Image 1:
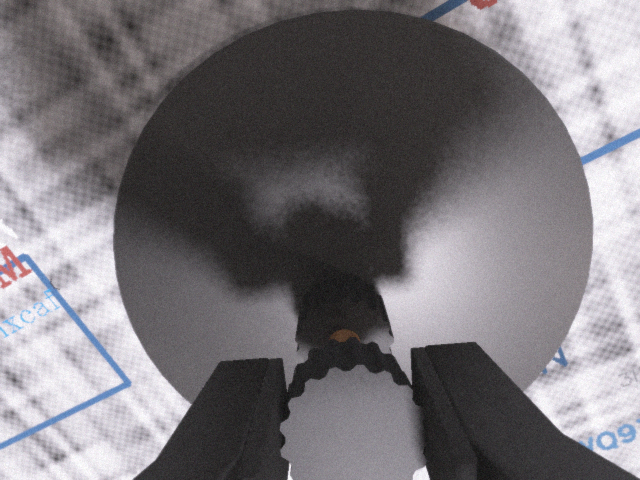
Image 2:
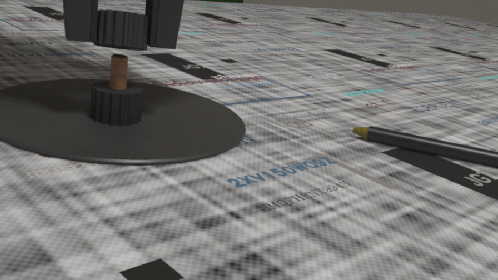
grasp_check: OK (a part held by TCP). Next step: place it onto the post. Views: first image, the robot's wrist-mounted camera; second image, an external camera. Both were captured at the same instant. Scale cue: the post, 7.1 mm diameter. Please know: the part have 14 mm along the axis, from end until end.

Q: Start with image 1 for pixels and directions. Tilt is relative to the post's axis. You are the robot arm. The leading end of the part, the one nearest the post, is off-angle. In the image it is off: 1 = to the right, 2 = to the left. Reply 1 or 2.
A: 2

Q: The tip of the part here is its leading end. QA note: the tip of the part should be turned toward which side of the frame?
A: Right

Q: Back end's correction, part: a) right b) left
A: b

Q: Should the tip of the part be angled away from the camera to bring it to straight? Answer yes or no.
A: no

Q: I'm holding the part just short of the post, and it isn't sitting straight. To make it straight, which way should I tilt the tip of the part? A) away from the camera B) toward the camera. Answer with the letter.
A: B

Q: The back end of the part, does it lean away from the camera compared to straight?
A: No
